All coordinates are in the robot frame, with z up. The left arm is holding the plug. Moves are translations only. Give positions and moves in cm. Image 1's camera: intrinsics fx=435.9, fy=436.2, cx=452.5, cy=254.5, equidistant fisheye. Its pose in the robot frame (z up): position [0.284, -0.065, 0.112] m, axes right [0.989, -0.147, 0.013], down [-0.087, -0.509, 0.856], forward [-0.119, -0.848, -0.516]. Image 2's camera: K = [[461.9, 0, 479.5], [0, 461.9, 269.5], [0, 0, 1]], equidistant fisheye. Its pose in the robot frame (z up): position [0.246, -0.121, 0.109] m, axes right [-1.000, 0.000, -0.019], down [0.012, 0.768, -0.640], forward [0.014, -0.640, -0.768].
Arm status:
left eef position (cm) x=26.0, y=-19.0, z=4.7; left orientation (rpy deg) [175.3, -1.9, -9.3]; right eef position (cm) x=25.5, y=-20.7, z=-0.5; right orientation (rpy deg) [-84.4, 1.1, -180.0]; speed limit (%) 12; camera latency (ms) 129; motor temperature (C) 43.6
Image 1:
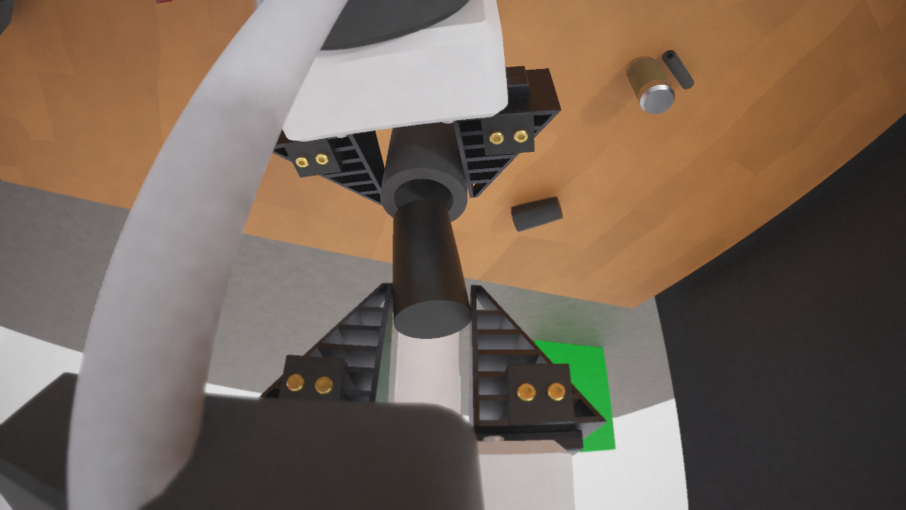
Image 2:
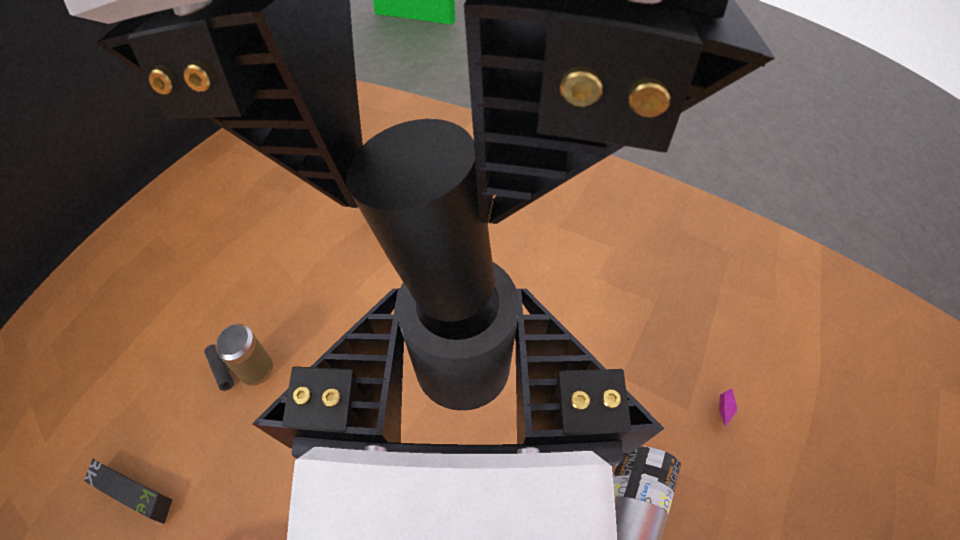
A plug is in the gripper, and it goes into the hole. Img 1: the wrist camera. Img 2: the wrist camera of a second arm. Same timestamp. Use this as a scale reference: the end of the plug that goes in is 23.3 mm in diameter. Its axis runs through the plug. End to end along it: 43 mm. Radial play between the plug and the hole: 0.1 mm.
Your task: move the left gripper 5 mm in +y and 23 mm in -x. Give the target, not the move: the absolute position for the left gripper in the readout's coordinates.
x=23.7, y=-18.5, z=4.7
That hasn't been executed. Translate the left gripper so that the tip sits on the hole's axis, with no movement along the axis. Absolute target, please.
x=26.0, y=-19.2, z=4.7
